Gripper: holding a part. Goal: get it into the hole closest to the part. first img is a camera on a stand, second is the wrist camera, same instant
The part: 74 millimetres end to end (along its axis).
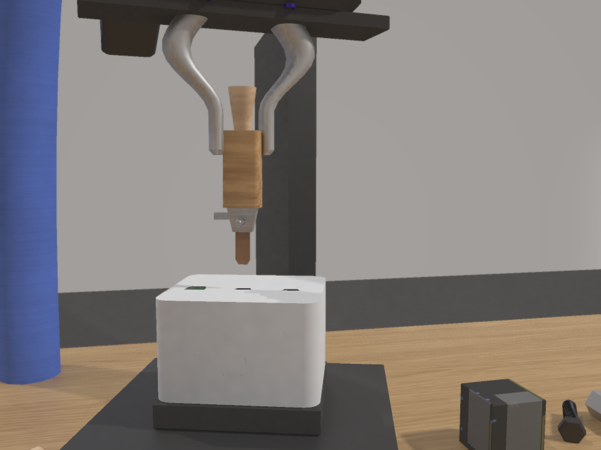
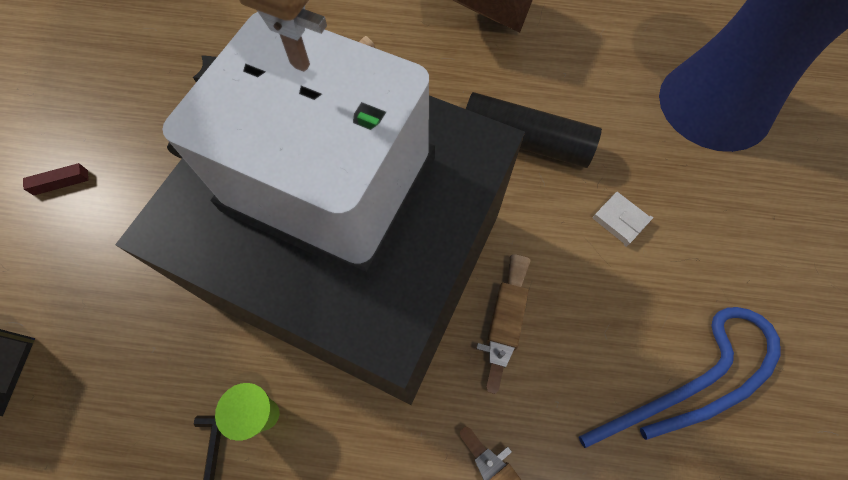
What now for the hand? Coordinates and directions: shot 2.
It's lined up and straight, so guide it straight in.

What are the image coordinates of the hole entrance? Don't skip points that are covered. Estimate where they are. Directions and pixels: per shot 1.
(243, 288)

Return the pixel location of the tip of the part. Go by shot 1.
(243, 264)

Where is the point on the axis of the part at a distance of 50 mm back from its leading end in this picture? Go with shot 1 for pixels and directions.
(242, 145)

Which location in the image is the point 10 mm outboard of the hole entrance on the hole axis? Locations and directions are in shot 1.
(243, 265)

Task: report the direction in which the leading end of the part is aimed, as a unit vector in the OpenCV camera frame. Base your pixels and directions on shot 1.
[0.00, 0.99, 0.10]

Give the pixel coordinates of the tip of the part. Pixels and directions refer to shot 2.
(300, 68)

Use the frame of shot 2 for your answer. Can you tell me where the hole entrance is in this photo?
(309, 93)

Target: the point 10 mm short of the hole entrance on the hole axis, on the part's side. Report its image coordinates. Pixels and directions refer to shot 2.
(301, 70)

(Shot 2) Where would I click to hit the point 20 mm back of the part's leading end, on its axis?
(281, 11)

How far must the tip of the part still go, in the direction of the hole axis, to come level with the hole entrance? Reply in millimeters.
10.6 mm

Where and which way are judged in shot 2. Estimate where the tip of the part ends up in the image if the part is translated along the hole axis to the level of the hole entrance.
(308, 93)

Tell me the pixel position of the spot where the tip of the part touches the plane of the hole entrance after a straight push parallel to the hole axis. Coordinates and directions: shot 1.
(243, 288)

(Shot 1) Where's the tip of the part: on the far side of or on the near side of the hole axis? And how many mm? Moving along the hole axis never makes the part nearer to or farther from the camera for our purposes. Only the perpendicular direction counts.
0.0 mm
